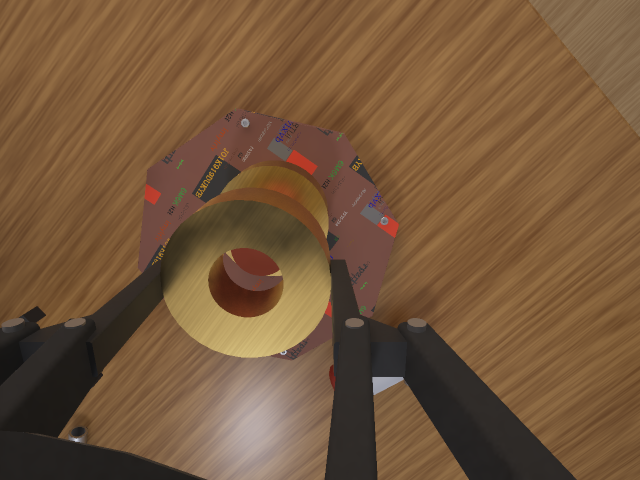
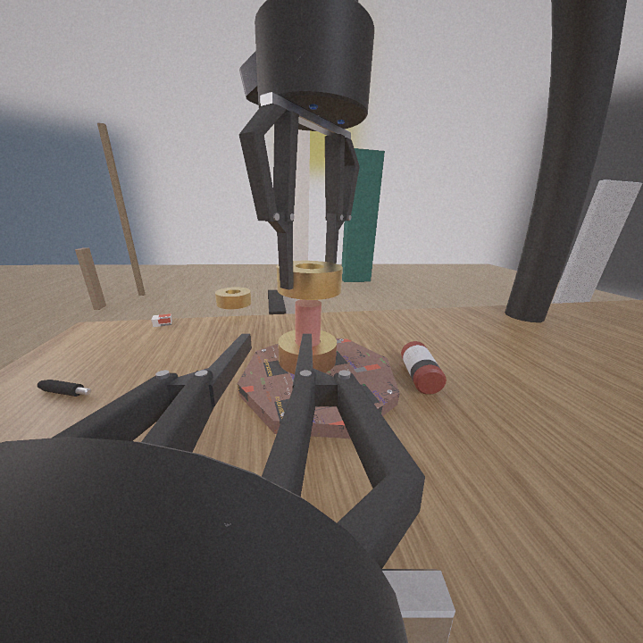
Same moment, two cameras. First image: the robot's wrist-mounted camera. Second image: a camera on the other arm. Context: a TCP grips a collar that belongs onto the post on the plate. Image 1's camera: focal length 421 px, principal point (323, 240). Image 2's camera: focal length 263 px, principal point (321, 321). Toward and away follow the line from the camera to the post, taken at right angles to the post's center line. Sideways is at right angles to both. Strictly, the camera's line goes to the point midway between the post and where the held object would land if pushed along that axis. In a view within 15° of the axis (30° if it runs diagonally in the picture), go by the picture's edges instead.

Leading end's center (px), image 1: (255, 260)
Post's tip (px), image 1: (260, 248)
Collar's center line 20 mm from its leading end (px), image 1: (246, 281)
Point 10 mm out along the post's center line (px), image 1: (256, 256)
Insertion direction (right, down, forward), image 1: [0.00, -0.30, 0.95]
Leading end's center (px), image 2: (309, 290)
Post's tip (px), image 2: (308, 302)
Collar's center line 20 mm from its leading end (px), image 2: (309, 268)
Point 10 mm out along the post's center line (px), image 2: (308, 292)
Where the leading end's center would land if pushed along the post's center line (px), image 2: (309, 303)
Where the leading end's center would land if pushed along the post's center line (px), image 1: (260, 250)
